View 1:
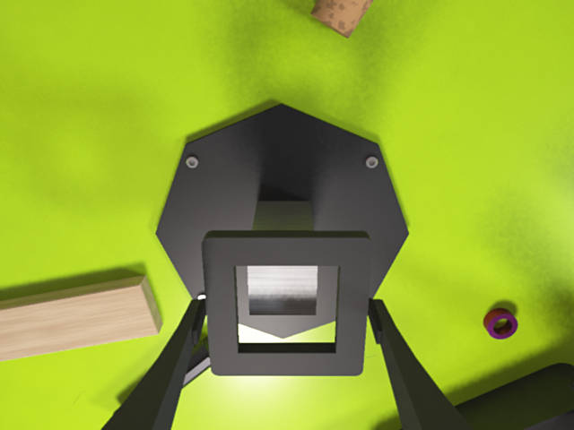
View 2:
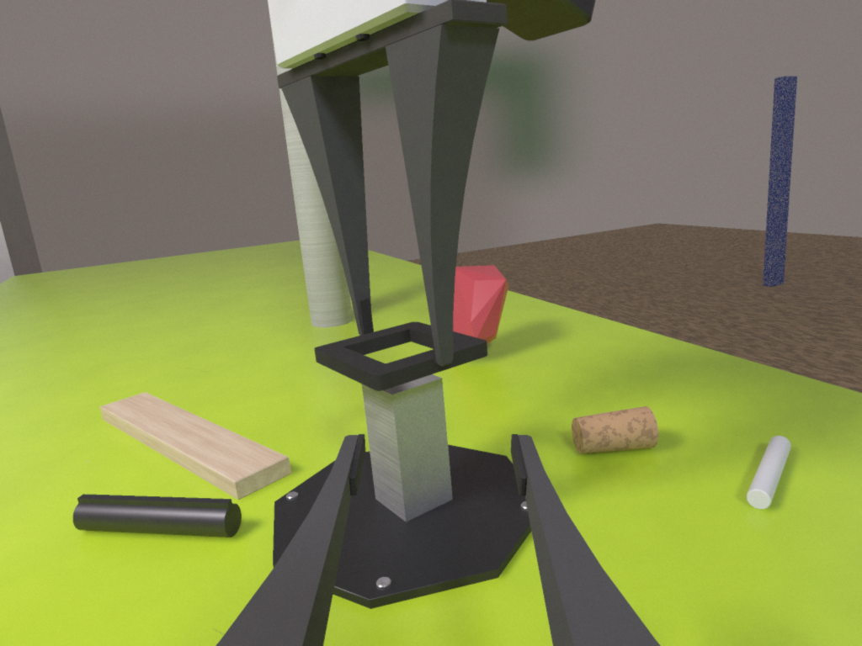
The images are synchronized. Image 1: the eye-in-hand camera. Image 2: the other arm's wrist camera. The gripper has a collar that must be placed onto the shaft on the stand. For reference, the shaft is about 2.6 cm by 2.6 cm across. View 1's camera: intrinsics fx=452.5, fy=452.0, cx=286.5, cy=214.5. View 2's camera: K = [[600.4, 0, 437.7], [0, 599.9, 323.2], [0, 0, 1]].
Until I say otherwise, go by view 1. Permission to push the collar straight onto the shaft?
Yes. It's lined up and straight, so push it straight on.
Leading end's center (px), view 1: (287, 301)
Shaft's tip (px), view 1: (282, 286)
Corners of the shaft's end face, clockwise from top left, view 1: (247, 255), (317, 255), (316, 315), (249, 315)
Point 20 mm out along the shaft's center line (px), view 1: (282, 316)
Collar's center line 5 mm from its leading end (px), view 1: (286, 309)
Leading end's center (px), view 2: (400, 358)
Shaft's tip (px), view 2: (401, 379)
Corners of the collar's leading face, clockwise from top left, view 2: (314, 361), (416, 333), (490, 355), (378, 392)
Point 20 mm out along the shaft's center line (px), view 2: (396, 335)
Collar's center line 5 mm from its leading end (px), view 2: (398, 347)
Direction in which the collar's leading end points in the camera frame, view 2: [0.08, 0.96, 0.25]
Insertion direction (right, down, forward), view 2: [0.08, 0.96, 0.25]
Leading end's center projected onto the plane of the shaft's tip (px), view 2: (402, 380)
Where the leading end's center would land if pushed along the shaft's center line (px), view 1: (287, 287)

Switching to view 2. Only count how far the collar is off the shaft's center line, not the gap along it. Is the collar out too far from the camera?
No

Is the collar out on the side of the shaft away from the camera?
No
